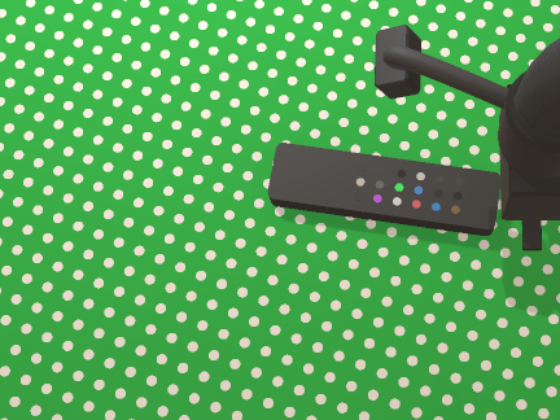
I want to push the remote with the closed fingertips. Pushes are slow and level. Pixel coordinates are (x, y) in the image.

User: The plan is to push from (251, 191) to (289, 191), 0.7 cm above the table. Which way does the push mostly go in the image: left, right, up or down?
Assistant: right

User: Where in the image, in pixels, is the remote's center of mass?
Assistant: (384, 189)

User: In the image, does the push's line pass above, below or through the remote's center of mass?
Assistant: Through it

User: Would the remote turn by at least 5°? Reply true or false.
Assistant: false
